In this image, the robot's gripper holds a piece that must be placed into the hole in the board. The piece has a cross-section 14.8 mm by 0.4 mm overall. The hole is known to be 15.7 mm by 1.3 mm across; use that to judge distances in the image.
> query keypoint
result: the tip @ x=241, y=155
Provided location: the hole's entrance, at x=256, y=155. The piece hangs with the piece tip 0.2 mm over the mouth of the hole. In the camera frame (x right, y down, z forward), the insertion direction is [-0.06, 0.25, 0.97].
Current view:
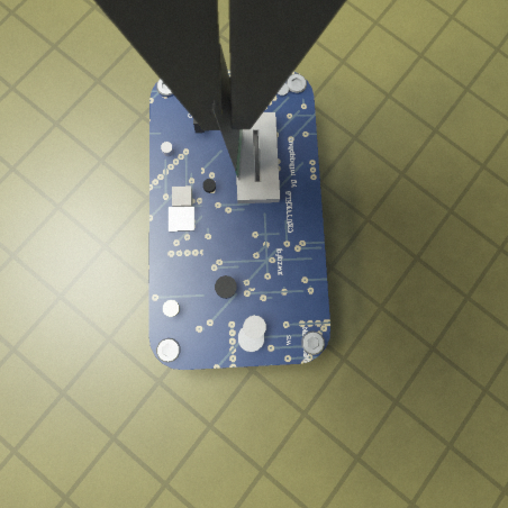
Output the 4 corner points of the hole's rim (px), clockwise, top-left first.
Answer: x=253, y=130, x=257, y=129, x=260, y=181, x=255, y=181

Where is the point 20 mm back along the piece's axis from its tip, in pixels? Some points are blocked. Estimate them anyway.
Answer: x=234, y=132

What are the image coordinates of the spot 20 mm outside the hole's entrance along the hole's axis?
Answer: x=259, y=133

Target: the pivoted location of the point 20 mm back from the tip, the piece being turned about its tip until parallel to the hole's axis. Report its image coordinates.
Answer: x=242, y=134

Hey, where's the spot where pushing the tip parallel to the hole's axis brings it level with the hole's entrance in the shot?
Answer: x=241, y=156

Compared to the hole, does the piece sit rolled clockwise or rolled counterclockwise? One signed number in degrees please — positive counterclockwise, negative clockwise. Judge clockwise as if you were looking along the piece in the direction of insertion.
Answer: -7

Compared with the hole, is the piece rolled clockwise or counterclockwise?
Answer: clockwise

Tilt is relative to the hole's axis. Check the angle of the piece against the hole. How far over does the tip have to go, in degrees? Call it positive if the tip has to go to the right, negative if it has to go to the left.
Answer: -6°

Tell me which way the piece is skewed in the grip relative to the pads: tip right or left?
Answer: right

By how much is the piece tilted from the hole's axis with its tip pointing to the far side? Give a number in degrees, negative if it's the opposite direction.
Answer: 0

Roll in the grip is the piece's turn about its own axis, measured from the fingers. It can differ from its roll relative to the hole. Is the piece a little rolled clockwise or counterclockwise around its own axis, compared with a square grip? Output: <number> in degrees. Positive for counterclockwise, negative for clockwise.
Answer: -7
